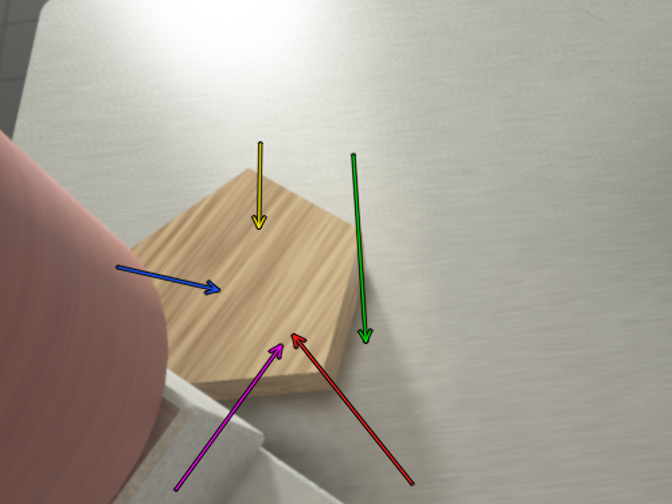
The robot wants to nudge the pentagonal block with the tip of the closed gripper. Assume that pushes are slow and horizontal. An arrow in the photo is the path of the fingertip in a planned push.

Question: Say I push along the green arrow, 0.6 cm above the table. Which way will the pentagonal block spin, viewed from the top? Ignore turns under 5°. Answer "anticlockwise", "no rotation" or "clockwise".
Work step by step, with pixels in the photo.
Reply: The push goes from (353, 154) to (365, 341).
In the photo, it goes mostly down.
The center of mass is at (257, 291). Projected to the push's height, it's at (263, 301).
The push's line passes right of the center of mass.
Pushing down, right of the center of mass, turns it clockwise.
Answer: clockwise
